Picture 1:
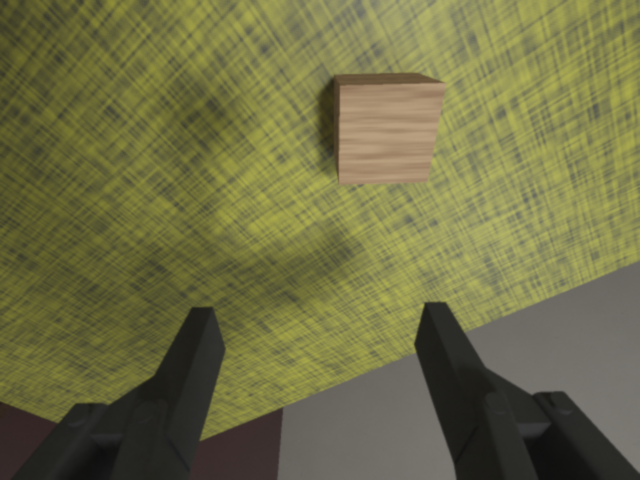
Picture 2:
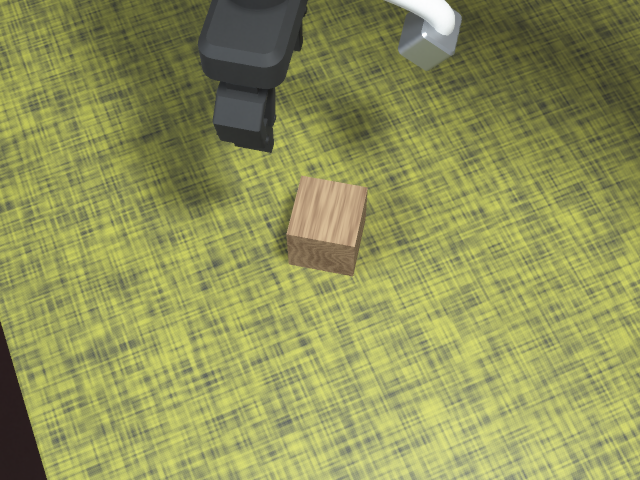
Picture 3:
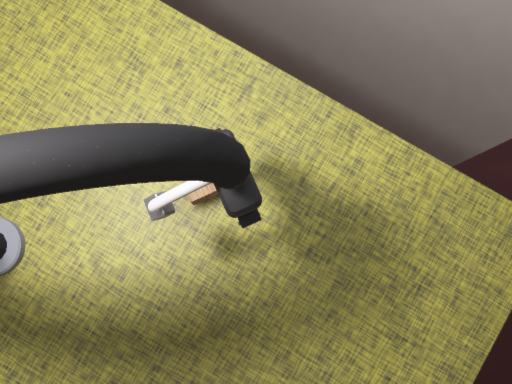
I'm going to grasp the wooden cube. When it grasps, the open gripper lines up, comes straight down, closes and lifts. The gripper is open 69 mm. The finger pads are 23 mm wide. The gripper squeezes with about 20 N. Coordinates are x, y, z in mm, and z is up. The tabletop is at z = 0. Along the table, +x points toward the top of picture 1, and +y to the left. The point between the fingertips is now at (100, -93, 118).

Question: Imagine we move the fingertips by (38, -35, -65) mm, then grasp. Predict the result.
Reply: The fingers miss it, and close on air.
